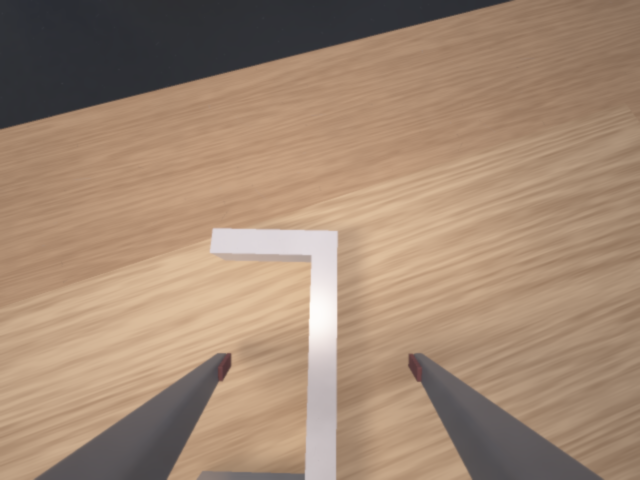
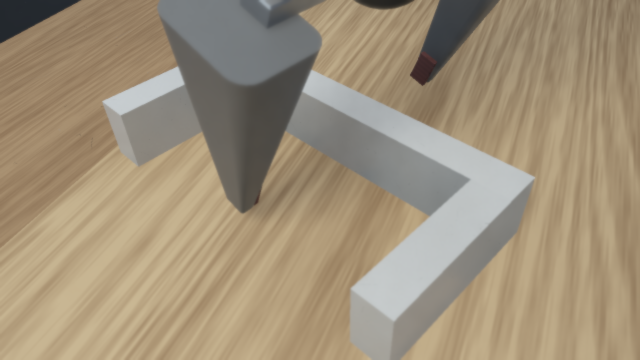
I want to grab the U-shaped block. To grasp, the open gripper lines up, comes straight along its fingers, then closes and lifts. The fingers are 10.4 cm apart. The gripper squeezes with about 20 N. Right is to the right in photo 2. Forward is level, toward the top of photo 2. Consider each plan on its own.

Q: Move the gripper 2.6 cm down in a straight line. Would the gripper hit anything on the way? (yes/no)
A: yes

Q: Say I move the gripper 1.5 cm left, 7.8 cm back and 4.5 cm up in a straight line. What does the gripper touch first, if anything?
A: Nothing

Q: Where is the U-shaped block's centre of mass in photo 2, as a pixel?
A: (321, 146)

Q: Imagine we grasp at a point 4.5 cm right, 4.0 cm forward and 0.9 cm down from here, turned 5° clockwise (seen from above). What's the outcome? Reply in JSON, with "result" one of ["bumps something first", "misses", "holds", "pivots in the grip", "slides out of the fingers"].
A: {"result": "bumps something first"}

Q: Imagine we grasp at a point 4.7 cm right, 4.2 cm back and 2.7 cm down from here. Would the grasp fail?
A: Yes

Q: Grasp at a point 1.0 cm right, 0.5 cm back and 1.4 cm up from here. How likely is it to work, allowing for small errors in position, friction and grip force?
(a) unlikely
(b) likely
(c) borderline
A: c
